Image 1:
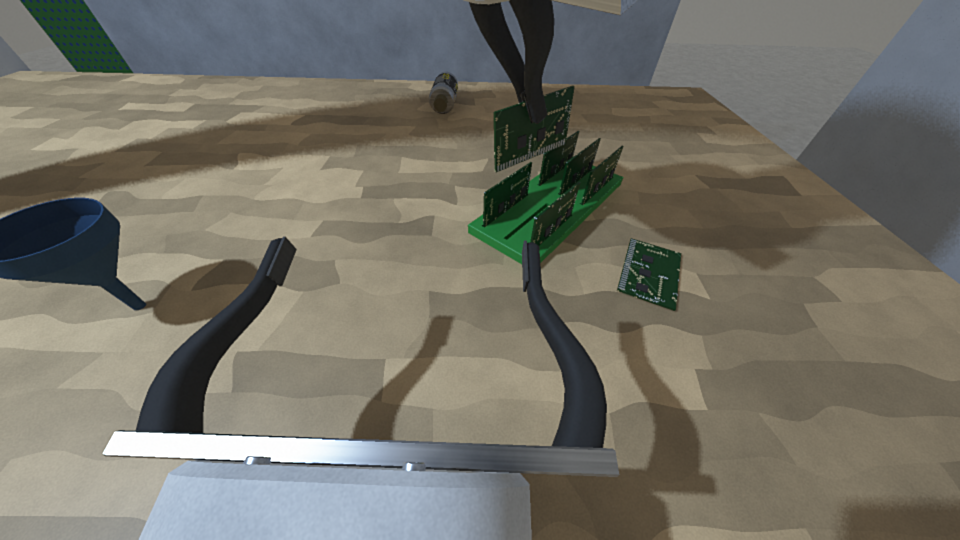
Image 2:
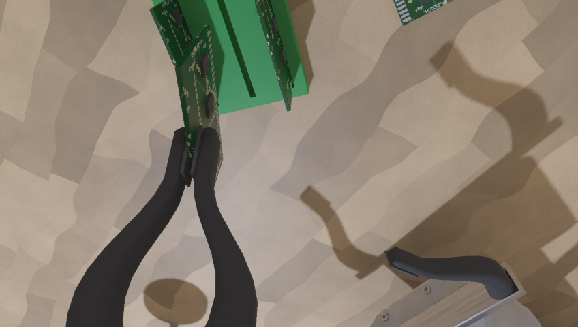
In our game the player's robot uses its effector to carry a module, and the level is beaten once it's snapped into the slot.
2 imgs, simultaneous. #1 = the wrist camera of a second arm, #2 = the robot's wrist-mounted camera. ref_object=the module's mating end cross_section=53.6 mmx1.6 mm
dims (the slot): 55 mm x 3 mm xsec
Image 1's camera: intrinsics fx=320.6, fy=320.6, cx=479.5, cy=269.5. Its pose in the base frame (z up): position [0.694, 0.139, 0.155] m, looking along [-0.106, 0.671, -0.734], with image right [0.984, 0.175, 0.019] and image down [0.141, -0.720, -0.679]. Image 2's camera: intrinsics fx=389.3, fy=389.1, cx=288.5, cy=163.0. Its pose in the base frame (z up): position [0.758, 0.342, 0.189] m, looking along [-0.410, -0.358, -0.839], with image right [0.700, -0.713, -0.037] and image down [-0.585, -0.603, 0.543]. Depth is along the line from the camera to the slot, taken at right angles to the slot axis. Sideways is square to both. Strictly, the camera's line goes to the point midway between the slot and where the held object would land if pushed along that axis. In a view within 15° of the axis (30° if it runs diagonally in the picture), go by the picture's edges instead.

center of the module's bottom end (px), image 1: x=531, y=157
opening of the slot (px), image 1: x=528, y=220
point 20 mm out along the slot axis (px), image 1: x=531, y=197
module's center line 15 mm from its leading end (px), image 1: x=533, y=133
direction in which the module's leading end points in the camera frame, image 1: [0.05, 0.66, 0.75]
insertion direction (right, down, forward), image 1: [-0.02, 0.68, 0.73]
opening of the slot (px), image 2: x=235, y=43
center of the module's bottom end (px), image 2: x=215, y=99
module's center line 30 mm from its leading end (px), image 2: x=194, y=145
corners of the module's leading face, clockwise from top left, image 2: x=205, y=26, x=210, y=27, x=223, y=157, x=219, y=157
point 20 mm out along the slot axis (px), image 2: x=227, y=57
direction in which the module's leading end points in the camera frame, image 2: [0.06, -0.60, 0.80]
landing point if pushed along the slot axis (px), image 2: x=236, y=56
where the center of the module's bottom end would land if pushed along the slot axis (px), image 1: x=522, y=223

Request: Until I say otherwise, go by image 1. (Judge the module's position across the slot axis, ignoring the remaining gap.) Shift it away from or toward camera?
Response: Away

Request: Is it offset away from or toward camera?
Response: Toward

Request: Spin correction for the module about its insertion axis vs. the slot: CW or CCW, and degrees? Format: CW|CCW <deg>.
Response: CCW 16.4

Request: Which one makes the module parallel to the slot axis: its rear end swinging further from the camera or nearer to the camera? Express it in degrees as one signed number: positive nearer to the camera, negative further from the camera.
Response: -2.2

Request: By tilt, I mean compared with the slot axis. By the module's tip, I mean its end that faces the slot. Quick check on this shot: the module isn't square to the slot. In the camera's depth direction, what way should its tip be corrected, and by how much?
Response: Toward the camera, 2.2°
